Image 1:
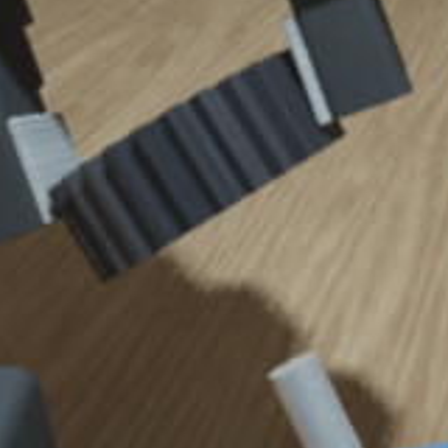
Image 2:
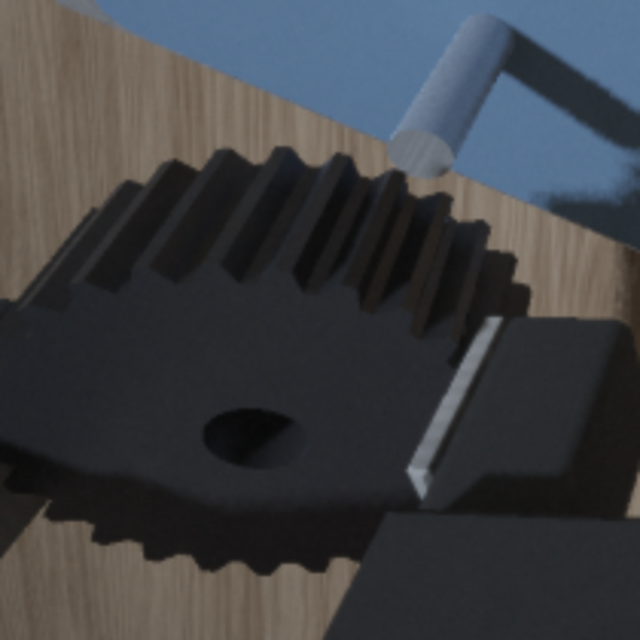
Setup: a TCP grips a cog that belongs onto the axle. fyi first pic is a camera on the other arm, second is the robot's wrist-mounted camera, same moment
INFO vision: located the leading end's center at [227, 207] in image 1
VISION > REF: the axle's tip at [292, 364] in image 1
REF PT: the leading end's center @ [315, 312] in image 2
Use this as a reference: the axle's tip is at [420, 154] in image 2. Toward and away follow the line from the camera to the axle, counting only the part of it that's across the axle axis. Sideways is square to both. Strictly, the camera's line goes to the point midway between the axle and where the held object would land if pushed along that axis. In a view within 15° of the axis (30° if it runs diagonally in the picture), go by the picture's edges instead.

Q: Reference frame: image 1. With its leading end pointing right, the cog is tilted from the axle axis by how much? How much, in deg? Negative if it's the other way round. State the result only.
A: 6
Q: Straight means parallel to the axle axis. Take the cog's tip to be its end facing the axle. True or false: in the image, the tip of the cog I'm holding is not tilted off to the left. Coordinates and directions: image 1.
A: True
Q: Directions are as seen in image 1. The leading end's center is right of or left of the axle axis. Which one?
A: Right
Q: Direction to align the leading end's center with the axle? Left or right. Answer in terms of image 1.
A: Left
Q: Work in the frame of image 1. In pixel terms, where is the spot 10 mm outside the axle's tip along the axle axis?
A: [267, 313]
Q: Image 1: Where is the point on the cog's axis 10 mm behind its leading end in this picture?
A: [197, 158]
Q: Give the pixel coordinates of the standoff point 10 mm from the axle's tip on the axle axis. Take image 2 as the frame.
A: [394, 200]
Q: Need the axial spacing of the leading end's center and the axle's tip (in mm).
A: 30.0
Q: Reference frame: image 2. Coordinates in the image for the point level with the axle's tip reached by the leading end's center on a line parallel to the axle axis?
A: [406, 156]
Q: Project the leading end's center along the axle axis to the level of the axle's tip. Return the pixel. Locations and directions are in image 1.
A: [302, 359]
